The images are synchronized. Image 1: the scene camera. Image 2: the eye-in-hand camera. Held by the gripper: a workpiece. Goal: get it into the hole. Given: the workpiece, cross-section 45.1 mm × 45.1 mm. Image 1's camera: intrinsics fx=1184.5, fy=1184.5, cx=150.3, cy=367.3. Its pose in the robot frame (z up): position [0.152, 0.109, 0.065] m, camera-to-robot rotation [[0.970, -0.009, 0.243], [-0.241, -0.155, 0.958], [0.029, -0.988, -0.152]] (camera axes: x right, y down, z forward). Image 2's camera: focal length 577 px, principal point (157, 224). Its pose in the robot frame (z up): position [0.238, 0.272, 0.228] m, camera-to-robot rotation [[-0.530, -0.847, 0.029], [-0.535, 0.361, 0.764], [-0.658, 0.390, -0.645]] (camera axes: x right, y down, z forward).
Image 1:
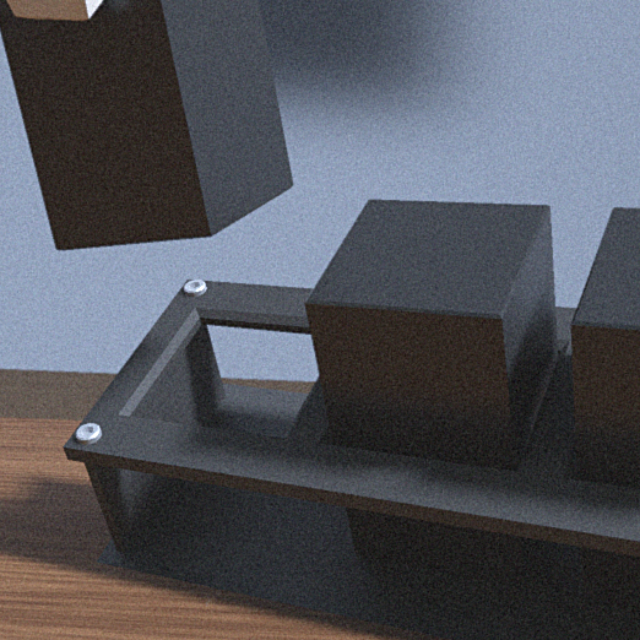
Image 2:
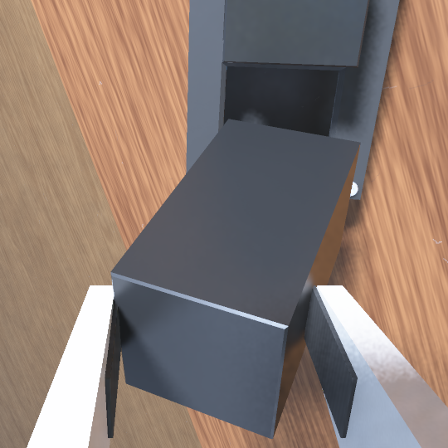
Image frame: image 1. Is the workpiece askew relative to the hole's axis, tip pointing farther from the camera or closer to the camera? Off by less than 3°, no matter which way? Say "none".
closer
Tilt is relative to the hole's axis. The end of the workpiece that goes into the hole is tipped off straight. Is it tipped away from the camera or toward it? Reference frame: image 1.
toward
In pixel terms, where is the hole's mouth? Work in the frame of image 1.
(236, 367)
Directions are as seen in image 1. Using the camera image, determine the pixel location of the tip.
(177, 219)
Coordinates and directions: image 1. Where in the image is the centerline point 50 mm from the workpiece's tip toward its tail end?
(132, 18)
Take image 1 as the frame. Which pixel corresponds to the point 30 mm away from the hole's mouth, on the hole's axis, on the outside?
(214, 278)
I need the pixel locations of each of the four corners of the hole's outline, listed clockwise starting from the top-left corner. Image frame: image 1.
(198, 312), (343, 324), (281, 432), (127, 410)
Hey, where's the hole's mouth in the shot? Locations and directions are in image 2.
(276, 122)
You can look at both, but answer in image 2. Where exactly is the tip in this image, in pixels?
(286, 184)
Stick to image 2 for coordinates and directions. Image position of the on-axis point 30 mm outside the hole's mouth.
(277, 150)
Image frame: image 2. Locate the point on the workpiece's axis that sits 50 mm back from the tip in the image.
(240, 272)
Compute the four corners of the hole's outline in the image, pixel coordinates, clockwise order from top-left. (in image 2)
(226, 67), (340, 72), (324, 174), (220, 168)
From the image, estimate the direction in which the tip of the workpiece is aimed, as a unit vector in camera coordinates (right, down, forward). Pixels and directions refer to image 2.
[0.43, -0.58, 0.69]
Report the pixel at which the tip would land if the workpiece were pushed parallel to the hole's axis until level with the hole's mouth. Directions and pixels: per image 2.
(283, 132)
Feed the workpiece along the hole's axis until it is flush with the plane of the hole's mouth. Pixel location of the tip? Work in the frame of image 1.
(218, 372)
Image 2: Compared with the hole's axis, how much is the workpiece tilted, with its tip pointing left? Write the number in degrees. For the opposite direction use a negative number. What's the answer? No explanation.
-17
